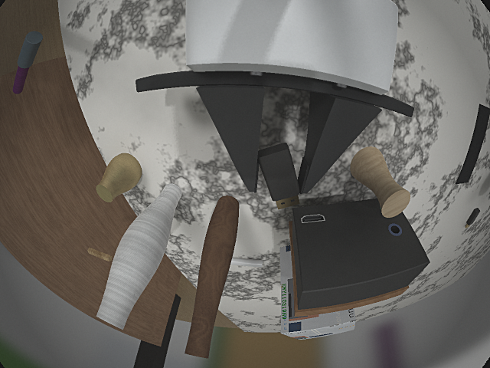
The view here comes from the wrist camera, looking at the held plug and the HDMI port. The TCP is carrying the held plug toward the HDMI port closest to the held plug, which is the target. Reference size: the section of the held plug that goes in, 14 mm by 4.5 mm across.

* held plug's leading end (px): [288, 204]
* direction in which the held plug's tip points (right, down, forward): [0.35, 0.78, 0.52]
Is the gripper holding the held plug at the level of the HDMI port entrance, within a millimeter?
no
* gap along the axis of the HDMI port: 11.3 mm
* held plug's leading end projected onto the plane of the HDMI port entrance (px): [288, 217]
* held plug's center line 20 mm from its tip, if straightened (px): [287, 178]
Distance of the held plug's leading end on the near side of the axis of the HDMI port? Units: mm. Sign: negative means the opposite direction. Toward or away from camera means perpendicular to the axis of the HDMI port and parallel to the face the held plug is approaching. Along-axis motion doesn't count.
-0.8
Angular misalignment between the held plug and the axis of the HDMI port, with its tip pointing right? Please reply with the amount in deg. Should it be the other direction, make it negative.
10
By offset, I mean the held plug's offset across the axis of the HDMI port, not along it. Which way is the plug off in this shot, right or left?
It's off to the left.
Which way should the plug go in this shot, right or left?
It should go right.
